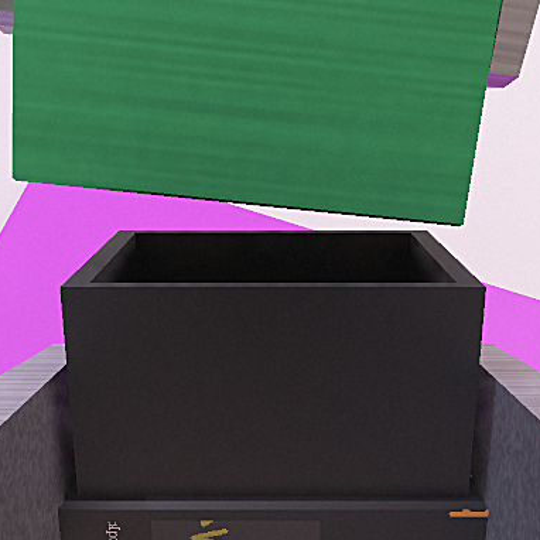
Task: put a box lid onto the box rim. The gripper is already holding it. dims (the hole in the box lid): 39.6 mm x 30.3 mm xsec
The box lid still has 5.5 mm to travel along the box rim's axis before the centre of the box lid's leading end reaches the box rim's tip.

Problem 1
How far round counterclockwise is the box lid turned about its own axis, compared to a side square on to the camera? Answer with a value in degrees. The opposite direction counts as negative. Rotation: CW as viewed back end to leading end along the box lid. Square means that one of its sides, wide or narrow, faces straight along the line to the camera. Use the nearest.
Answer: -2
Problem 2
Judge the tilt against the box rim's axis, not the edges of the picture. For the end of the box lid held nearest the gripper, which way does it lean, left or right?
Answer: right
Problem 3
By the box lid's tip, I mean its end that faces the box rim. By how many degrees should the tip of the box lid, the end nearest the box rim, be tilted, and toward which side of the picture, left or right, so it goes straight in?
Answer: 6° to the right
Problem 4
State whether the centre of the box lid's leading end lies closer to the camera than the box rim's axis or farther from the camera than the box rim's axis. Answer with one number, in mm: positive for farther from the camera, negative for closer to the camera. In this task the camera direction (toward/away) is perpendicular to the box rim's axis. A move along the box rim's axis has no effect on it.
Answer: 11
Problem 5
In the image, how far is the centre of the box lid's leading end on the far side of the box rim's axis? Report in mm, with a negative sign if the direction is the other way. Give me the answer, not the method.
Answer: 11
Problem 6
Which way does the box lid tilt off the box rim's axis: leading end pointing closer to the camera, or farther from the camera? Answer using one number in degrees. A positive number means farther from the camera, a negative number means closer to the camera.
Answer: -2
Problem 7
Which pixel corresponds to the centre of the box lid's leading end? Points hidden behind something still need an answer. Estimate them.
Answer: (247, 188)
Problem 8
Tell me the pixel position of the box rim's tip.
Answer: (273, 254)
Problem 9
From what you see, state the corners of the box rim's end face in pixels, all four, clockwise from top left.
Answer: (59, 287), (119, 230), (426, 230), (486, 287)
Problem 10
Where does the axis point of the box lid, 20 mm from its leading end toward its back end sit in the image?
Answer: (263, 6)
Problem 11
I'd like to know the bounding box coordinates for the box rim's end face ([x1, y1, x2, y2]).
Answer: [59, 230, 486, 287]
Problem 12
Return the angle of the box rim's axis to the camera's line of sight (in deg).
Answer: 78°
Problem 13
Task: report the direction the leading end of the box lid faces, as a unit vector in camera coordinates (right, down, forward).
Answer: [-0.10, 0.96, 0.28]
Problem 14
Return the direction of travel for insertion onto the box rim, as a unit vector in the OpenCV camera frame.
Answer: [0.00, 0.95, 0.32]
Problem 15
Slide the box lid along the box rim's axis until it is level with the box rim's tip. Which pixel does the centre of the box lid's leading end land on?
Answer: (247, 235)
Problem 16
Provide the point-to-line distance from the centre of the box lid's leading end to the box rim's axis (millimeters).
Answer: 11 mm
